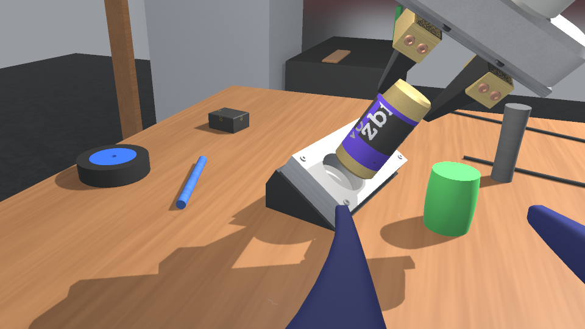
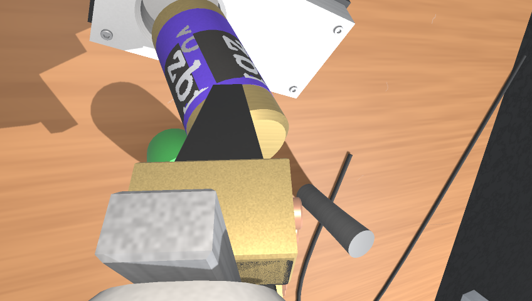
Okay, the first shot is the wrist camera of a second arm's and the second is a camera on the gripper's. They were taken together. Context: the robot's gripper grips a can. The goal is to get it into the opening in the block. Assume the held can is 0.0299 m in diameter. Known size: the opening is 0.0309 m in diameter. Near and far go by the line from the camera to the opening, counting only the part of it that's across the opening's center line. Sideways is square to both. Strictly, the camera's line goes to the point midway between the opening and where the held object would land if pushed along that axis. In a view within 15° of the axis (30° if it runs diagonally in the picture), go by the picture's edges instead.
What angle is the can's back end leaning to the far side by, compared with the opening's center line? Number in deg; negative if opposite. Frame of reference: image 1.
13

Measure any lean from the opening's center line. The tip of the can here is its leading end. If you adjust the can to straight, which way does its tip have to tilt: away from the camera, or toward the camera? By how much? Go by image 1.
Away from the camera, 13 degrees
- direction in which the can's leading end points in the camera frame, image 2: [-0.40, -0.77, 0.49]
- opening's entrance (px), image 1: (344, 169)
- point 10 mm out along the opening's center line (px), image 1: (353, 159)

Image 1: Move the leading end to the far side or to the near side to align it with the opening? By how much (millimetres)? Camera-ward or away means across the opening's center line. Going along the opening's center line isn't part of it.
3.1 mm to the near side
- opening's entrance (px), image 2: (182, 18)
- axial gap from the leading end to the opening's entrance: 4.1 mm
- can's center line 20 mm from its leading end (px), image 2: (205, 63)
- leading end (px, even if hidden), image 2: (189, 31)
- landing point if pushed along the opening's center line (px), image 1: (349, 169)
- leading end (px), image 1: (352, 165)
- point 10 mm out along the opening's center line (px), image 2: (183, 34)
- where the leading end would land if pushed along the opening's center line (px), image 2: (189, 25)
